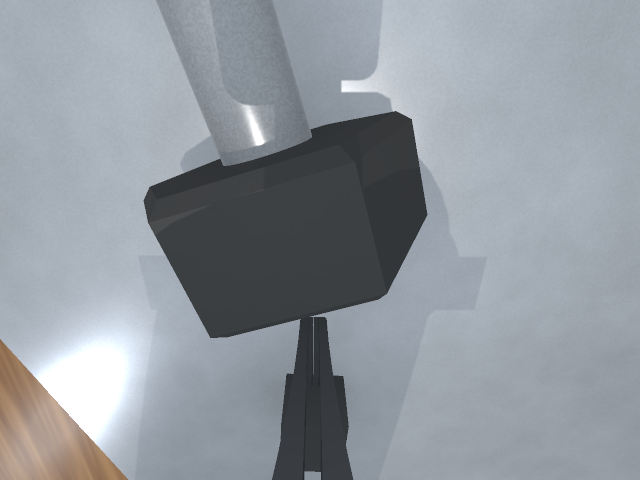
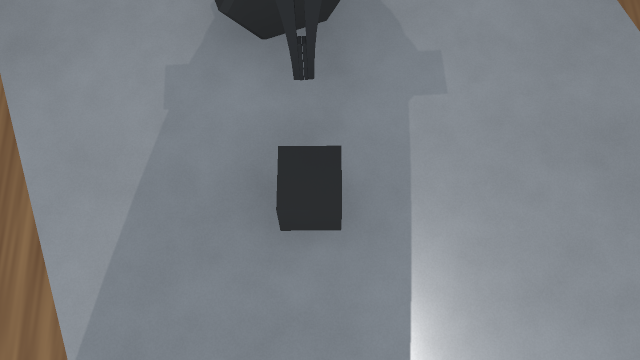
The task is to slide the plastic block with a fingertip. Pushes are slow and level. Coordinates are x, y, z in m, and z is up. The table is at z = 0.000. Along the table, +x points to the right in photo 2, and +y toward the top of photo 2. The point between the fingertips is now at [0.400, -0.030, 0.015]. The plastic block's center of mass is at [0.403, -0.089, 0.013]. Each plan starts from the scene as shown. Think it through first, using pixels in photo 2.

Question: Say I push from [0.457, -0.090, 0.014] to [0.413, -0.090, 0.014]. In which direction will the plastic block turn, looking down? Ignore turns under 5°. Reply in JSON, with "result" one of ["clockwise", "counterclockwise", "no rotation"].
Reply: Center of mass: [310, 189]
Path: [429, 188] to [331, 189]
The line of the push goes through the center of mass.
That leaves almost no lever to turn it.
Answer: {"result": "no rotation"}

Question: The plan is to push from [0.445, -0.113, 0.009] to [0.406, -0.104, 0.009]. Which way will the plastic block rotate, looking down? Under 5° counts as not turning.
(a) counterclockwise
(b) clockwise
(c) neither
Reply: Center of mass: [310, 189]
Path: [403, 241] to [317, 223]
Looking along the push, its line passes 0.014 m left of the center of mass.
Pushing on the left turns it clockwise.
Answer: b
